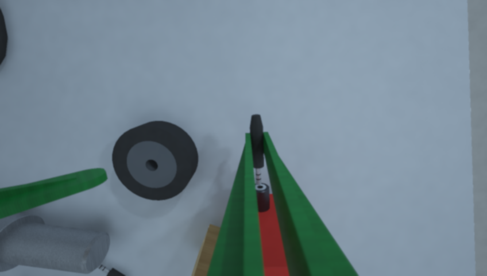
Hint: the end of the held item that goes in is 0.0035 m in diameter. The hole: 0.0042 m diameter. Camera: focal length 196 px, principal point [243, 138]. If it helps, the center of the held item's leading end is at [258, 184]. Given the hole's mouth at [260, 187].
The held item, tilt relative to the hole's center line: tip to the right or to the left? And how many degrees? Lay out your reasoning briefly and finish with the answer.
Tip at [258, 184]
30 mm back along its center line: [257, 142]
If it were straight, that would be at [256, 140]
The difference has a component of 0.4 px to the right
At about 1.64 px/mm, that's 0.4 / 1.64 = 0.2 mm
Its tail end leans asin(0.2 / 30) = 0° that way
Final answer: 0°
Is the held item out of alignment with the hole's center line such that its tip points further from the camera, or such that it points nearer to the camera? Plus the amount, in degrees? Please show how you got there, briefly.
Tip at [258, 184]
30 mm back along its center line: [257, 142]
If it were straight, that would be at [256, 140]
The difference has a component of 1.4 px nearer to the camera
At about 0.48 px/mm, that's 1.4 / 0.48 = 2.9 mm
Its tail end leans asin(2.9 / 30) = 6° that way, so its tip points further from the camera
Final answer: Further, 6°
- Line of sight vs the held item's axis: 55°
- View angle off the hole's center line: 60°
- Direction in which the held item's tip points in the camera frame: [0.06, 0.93, 0.36]
